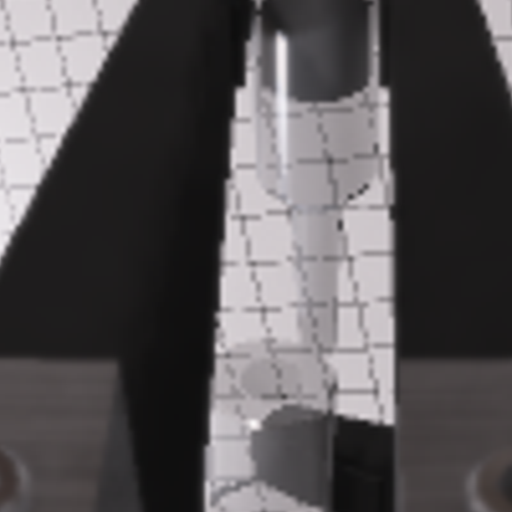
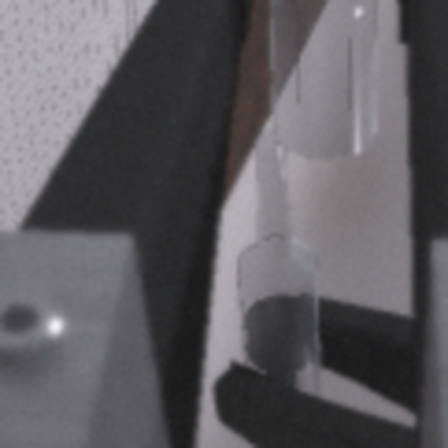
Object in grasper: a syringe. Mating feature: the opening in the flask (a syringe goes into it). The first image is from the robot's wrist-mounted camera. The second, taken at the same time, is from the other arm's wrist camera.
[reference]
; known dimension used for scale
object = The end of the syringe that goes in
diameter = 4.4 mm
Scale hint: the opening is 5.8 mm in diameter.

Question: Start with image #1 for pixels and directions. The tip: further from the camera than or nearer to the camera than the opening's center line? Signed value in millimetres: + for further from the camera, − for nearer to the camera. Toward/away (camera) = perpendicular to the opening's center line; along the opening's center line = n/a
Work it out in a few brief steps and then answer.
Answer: Image #1: tip at (317, 344), opening at (271, 379)
Image #2: tip at (270, 138), opening at (324, 132)
Let g be the gap along the axis, d the offset away from image #1's camera, and s the offset to the right in image #1
s ≈ 4.1 mm
In image #1 it looks 3.4 mm out along the axis: 0.72 g + 0.69 d - 0.01 s = 3.4
In image #2 it looks 0.7 mm out along the axis: 0.83 g - 0.3 d + 0.47 s = 0.7
Solving: g = 0.2 mm, d = 4.7 mm
Answer: 4.7
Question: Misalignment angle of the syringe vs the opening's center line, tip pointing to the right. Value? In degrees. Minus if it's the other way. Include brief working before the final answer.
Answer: Tip at (317, 344)
30 mm back along its center line: (315, 72)
If it were straight, that would be at (330, 75)
The difference has a component of 15.9 px to the left
At about 12.15 px/mm, that's 15.9 / 12.15 = 1.3 mm
Its rear end leans asin(1.3 / 30) = 2° that way, so its tip points to the right
Answer: 2
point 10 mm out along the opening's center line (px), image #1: (273, 297)
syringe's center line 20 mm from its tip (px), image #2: (276, 264)
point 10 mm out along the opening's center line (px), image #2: (324, 200)
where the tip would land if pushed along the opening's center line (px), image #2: (270, 136)
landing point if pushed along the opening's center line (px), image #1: (317, 346)
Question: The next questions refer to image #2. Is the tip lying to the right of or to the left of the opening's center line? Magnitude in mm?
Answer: 6.2 mm left
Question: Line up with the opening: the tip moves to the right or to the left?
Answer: right
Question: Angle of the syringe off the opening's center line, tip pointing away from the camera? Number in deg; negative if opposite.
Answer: -3
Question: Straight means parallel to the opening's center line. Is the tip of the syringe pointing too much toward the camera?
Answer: Yes
